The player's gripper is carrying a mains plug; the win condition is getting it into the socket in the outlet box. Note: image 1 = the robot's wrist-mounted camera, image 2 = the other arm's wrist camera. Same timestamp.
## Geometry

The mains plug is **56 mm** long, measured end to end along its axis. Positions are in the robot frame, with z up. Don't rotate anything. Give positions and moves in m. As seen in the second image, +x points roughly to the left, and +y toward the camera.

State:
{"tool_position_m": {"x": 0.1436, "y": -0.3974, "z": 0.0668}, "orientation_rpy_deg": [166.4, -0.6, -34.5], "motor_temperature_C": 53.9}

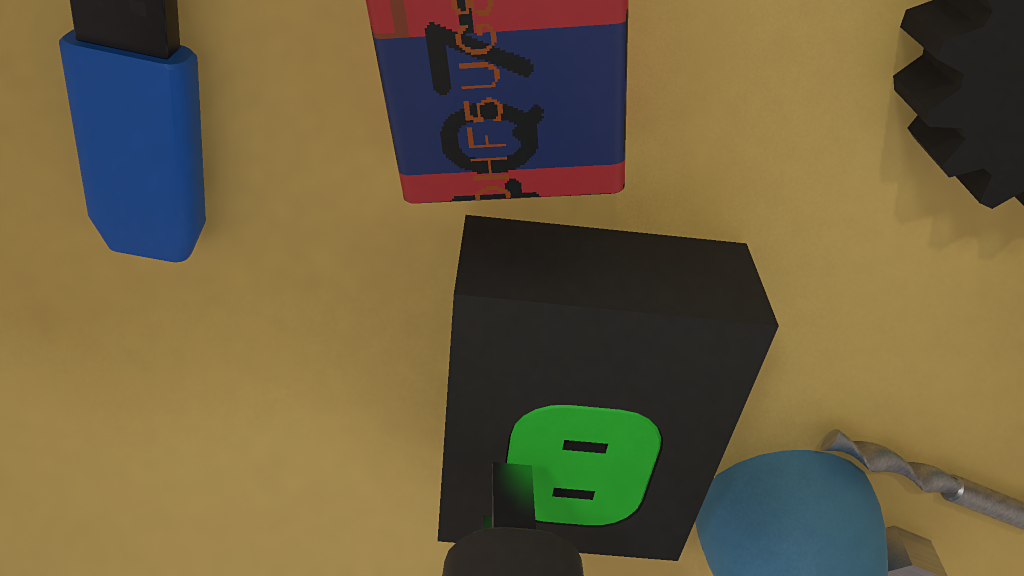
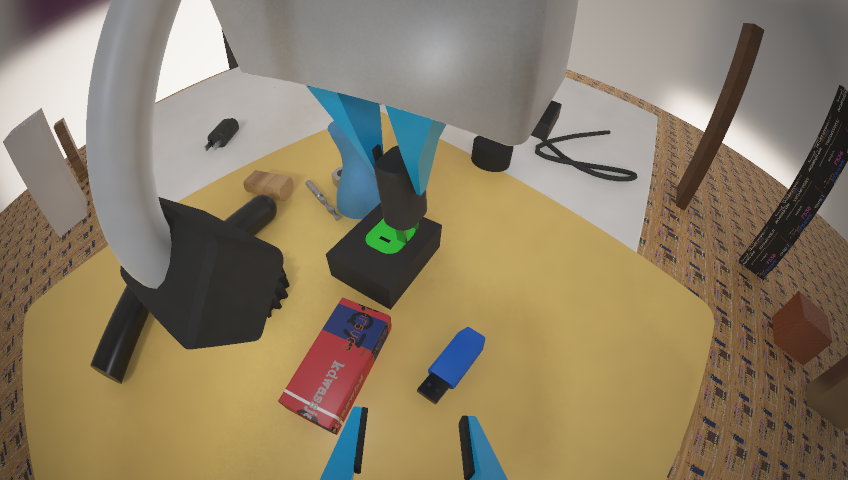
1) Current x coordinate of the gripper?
0.1436

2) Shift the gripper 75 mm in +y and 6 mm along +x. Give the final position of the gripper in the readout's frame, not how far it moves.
{"x": 0.1496, "y": -0.3224, "z": 0.0668}
